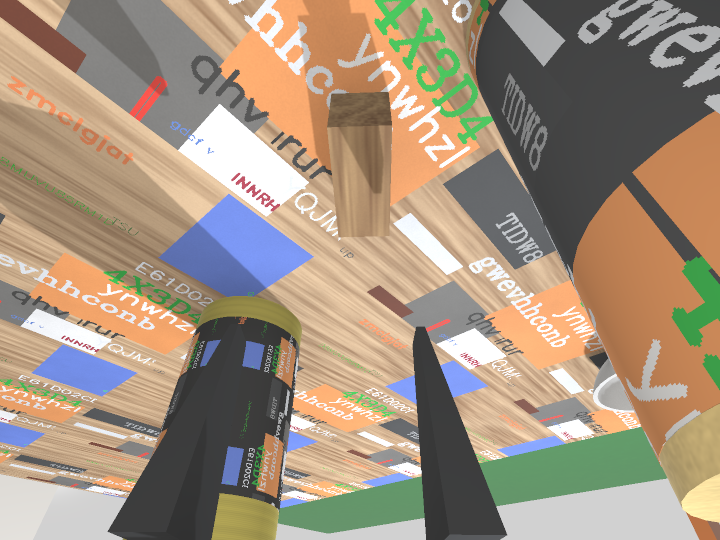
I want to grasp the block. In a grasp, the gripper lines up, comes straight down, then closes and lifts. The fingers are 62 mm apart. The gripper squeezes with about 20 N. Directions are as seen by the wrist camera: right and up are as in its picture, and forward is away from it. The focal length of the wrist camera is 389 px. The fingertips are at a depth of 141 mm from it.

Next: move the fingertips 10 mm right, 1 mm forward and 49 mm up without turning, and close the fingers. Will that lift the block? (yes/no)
no

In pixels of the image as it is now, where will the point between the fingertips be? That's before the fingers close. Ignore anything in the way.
(355, 198)

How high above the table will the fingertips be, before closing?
30 mm

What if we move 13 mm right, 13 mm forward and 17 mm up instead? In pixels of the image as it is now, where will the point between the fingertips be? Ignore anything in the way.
(365, 286)

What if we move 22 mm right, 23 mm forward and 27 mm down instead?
(385, 389)

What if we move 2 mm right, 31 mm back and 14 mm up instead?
(328, 302)
